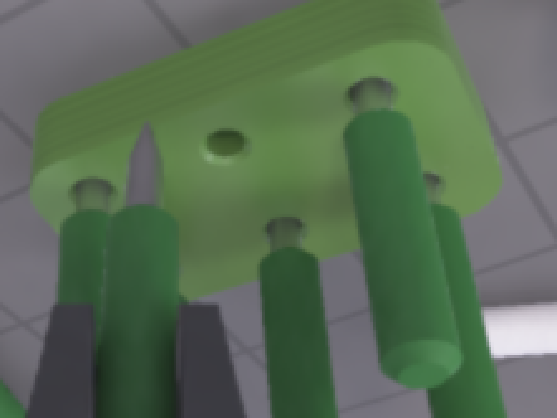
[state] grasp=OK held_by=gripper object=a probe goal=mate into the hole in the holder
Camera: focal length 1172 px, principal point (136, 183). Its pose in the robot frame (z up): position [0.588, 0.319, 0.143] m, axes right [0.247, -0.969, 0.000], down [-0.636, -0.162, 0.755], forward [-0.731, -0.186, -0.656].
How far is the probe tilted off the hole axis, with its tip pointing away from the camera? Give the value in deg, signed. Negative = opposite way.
0

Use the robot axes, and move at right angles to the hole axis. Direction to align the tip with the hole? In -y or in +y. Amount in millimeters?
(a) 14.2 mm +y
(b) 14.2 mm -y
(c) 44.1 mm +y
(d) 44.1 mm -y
b

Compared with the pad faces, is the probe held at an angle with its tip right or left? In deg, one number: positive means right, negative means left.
2

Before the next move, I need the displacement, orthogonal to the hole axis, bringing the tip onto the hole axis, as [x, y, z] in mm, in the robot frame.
[-4.7, -14.2, 0.0]

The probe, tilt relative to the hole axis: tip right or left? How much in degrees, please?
2° right

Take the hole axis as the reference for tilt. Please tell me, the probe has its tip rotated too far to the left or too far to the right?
Too far to the right.

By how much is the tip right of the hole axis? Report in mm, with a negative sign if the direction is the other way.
-12.1

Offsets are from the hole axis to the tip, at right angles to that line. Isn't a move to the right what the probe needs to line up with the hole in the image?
Yes

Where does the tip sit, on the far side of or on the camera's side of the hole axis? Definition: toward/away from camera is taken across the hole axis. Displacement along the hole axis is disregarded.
Camera's side

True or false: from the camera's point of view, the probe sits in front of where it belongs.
True

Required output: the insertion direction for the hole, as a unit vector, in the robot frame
[0.00, 0.00, -1.00]
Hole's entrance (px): (225, 147)
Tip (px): (147, 123)
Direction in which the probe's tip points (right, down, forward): [0.03, -0.75, 0.66]
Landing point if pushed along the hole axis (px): (147, 112)
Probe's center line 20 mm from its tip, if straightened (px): (148, 224)
